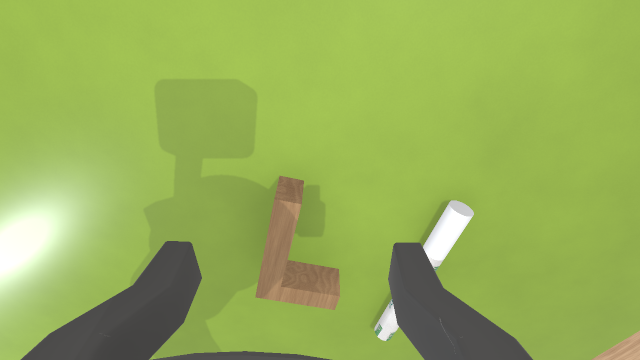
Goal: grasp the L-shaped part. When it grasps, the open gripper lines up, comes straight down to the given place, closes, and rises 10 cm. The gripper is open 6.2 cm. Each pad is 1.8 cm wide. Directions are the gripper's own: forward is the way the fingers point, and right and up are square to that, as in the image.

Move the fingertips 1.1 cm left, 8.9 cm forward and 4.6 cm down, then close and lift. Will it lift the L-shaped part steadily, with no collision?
Yes.

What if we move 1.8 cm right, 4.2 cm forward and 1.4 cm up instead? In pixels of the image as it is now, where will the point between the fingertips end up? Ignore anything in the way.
[343, 159]

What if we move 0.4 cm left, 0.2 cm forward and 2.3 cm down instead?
[286, 301]

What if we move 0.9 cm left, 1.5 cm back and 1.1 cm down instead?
[259, 325]

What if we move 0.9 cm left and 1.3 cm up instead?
[261, 231]

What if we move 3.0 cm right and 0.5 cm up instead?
[390, 252]

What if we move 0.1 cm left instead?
[289, 262]

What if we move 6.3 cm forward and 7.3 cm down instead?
[308, 269]
